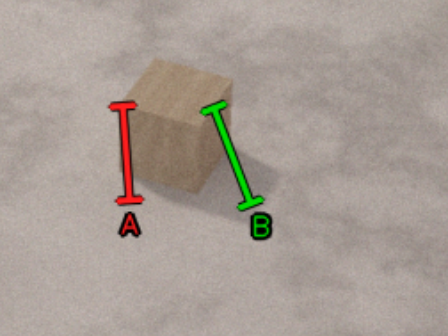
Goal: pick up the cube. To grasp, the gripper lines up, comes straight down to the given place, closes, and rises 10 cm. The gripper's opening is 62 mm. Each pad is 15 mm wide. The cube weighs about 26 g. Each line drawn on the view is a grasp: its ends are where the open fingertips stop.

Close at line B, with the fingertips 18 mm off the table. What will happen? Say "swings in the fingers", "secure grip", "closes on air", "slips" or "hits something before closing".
hits something before closing
